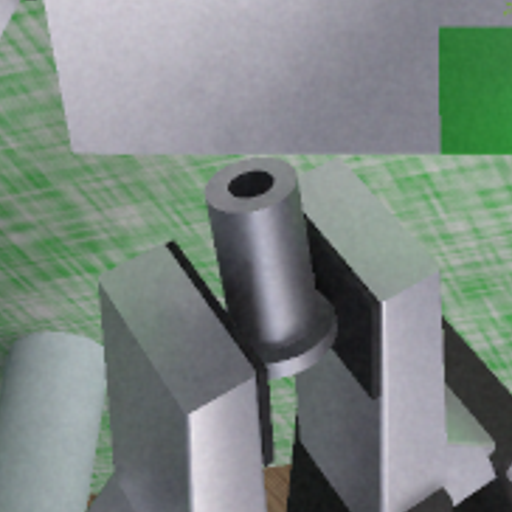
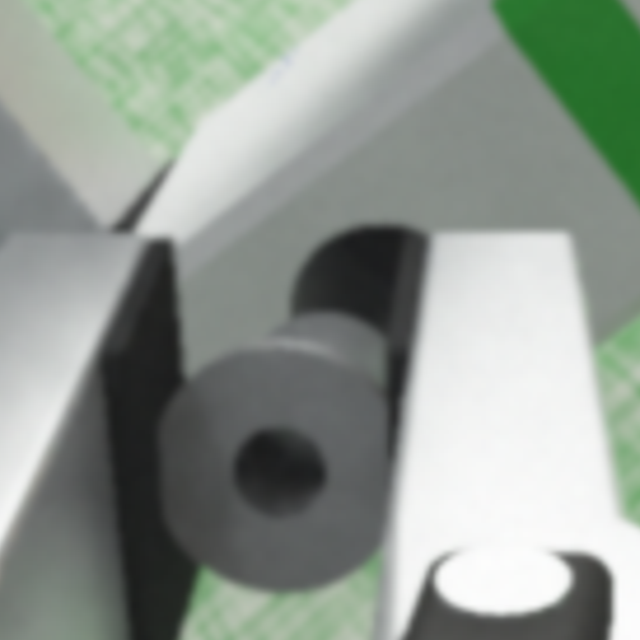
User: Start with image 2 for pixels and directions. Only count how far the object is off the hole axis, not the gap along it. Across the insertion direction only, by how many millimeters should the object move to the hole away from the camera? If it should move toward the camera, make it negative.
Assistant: -1 mm
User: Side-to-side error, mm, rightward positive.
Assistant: -2 mm
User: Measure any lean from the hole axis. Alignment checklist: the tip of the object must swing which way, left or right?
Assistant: left
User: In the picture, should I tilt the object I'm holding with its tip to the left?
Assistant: Yes
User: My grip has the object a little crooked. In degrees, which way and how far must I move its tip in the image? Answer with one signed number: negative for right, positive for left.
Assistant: 3°
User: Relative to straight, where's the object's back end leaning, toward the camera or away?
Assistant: It's leaning toward the camera.
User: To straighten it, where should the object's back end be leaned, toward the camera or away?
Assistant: It should be leaned away from the camera.
